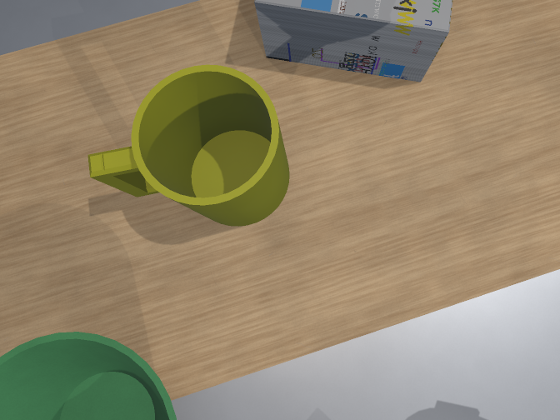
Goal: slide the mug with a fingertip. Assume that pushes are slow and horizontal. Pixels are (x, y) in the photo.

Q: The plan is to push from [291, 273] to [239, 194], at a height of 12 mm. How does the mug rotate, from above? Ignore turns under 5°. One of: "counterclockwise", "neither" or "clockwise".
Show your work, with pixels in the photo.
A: In the photo, it goes mostly up.
The center of mass is at [216, 162]. Projected to the push's height, it's at [226, 173].
The push's line passes through the center of mass.
Pushing up, through the center of mass, slides it with almost no turn.
Answer: neither
